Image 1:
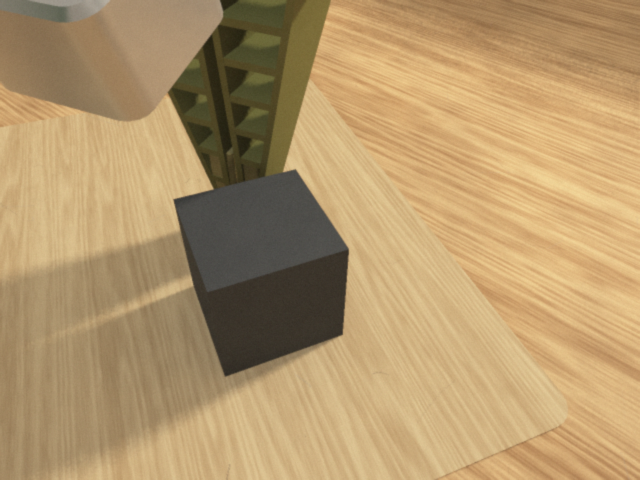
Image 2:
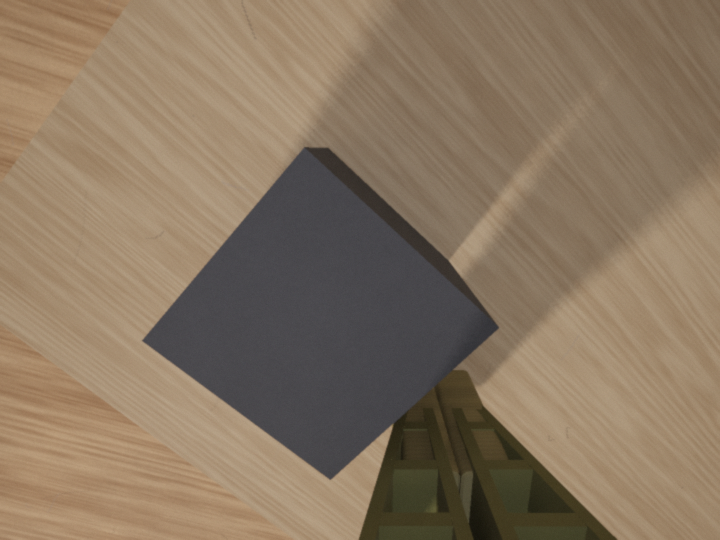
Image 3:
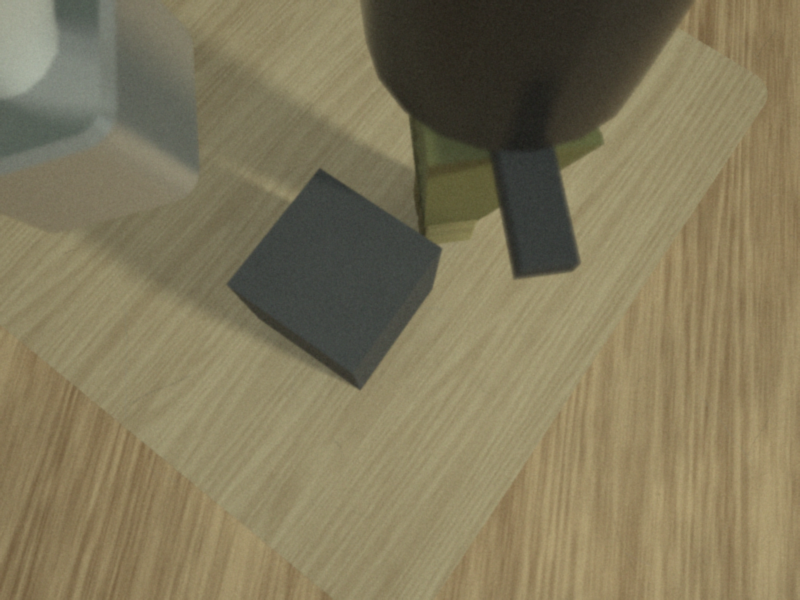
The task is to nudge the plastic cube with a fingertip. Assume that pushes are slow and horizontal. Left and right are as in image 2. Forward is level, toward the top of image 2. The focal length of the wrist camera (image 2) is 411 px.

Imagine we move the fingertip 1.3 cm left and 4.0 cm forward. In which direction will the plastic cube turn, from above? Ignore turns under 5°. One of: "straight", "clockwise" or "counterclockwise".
counterclockwise
